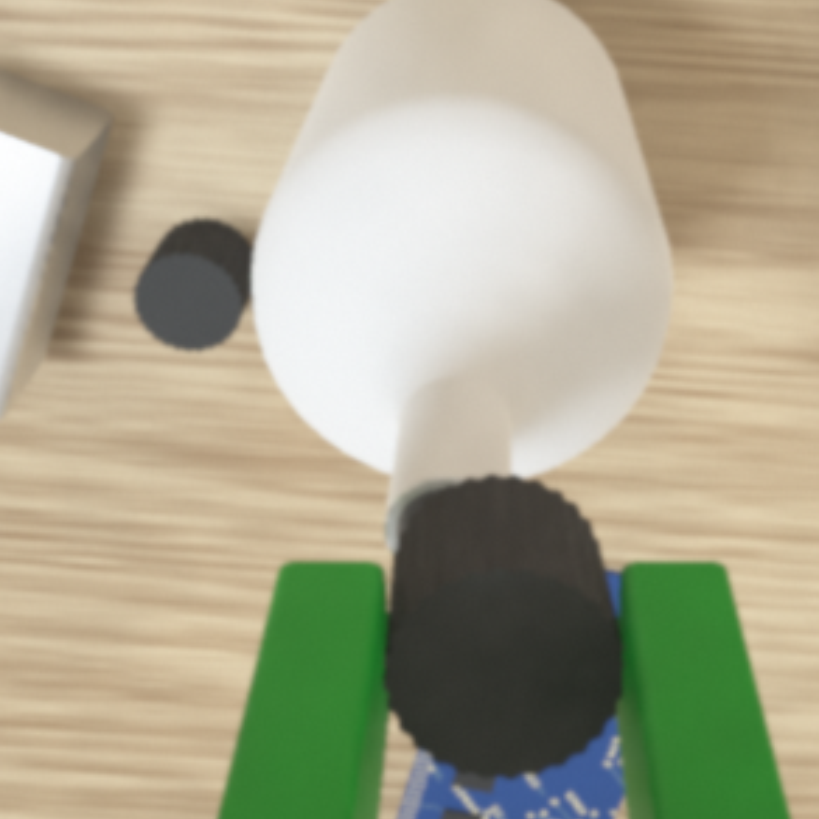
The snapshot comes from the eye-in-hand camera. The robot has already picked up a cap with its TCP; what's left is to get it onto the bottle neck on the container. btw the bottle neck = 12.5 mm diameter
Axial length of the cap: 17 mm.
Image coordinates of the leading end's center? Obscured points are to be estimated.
[497, 569]

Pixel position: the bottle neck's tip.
[448, 532]

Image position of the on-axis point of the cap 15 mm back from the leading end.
[504, 660]

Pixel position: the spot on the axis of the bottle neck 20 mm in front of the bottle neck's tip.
[440, 674]

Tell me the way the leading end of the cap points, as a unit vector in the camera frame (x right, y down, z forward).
[-0.04, -0.31, 0.95]

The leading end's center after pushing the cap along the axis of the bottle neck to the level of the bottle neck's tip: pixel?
[497, 533]

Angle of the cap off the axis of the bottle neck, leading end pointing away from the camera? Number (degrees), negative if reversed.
8
